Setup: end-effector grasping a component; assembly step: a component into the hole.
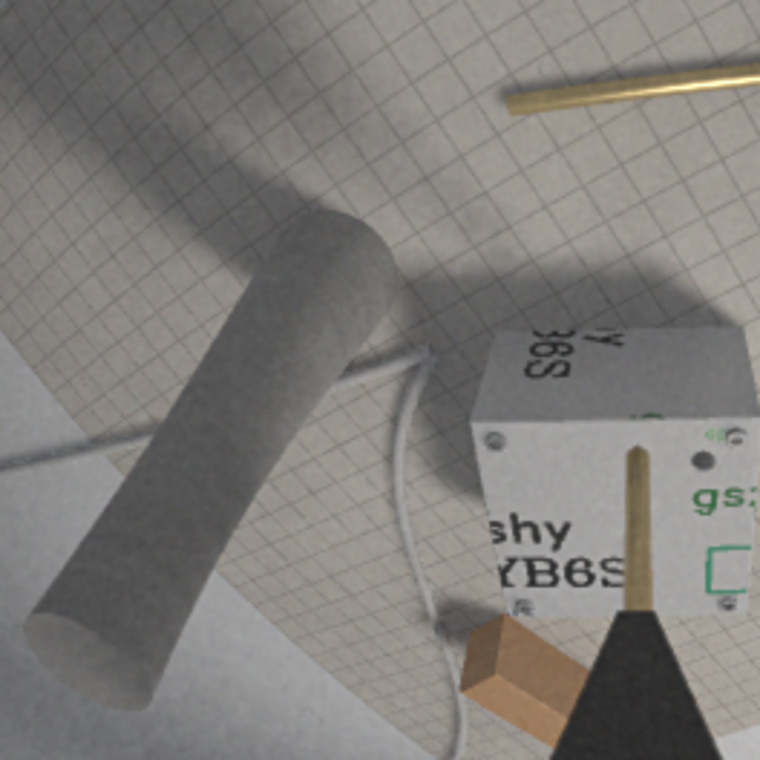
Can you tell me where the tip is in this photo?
x=637, y=449
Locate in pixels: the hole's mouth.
x=702, y=461
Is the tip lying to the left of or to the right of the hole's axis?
left
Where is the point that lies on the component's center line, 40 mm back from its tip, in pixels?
x=638, y=578
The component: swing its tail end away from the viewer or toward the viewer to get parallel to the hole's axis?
away
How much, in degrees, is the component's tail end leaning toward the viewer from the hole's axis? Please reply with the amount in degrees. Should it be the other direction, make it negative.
4
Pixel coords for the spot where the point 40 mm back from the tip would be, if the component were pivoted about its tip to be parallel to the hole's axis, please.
x=635, y=588
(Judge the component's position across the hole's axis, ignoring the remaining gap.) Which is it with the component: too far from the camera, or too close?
Too close to the camera, 12.1 mm.
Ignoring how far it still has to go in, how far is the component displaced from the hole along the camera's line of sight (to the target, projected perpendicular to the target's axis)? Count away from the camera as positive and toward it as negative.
-12.1 mm
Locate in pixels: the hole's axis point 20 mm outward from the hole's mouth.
x=707, y=520
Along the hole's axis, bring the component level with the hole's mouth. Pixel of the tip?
x=638, y=422
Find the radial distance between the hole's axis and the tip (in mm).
18.6 mm
